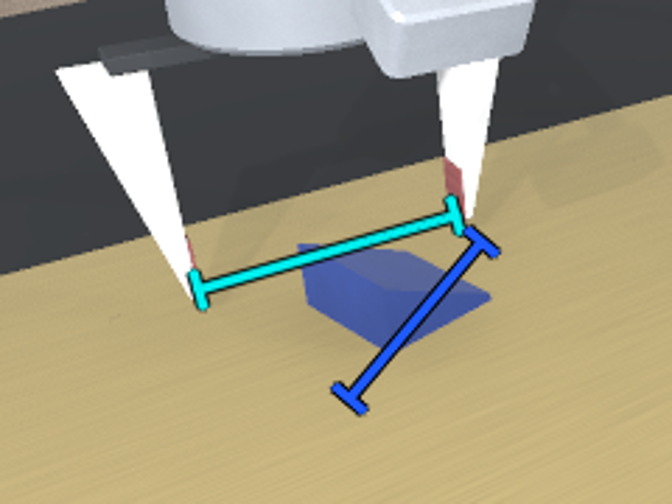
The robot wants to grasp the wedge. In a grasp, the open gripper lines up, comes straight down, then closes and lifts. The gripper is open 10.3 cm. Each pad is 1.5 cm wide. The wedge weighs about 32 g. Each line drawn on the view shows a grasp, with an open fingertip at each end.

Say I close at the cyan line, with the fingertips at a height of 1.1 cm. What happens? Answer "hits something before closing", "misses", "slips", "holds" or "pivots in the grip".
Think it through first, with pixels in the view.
Open fingertips: (198, 289) and (455, 215)
Way in: clear.
The fingers overlap it by 0.2 cm from their tips.
They meet a corner or a slope.
That's too steep for friction to hold.
Answer: slips
